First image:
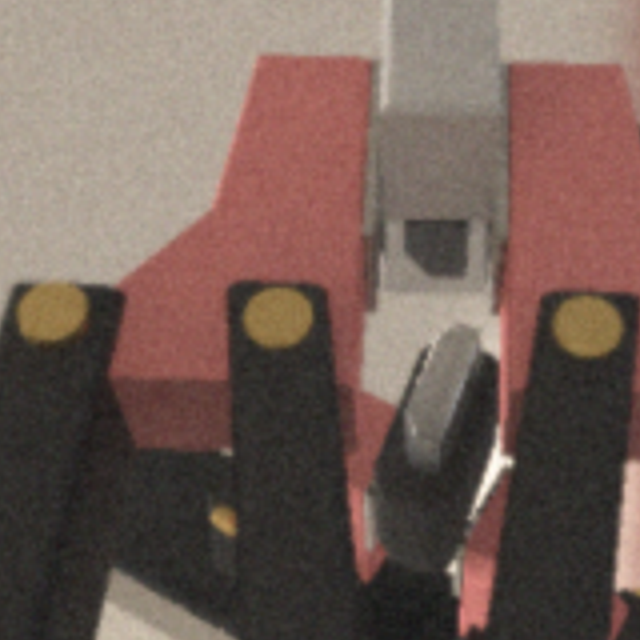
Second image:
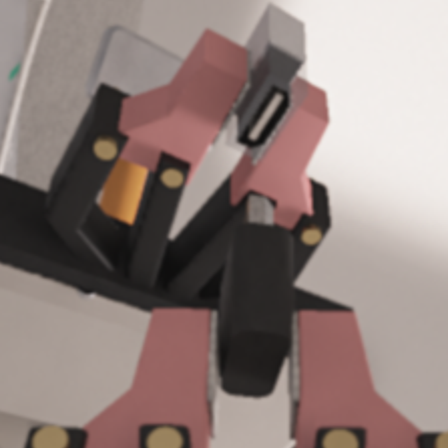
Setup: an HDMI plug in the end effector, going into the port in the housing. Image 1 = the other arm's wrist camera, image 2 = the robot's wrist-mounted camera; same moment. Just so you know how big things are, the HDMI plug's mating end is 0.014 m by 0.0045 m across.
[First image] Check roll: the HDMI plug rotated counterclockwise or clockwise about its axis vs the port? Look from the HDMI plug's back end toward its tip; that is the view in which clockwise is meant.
counterclockwise
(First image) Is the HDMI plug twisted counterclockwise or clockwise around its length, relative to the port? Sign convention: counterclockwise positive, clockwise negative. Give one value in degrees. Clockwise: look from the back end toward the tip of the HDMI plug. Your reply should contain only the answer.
19
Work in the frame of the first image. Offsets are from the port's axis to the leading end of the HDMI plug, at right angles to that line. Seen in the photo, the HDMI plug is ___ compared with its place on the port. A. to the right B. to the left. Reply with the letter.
A
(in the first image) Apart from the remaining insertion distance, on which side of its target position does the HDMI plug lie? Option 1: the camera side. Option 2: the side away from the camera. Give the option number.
1
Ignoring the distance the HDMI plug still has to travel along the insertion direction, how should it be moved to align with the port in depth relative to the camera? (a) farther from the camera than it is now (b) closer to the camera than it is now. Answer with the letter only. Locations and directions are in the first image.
a
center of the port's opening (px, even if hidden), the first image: (435, 206)
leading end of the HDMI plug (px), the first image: (442, 378)
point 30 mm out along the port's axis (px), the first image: (431, 374)
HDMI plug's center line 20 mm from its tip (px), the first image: (438, 463)
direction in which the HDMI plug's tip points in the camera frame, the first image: [0.01, -0.58, -0.82]
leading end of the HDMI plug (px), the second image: (255, 226)
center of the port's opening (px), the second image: (265, 120)
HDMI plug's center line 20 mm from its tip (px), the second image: (254, 314)
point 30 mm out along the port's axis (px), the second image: (265, 231)
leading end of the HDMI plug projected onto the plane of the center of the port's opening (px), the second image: (257, 123)
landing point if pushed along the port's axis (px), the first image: (448, 219)
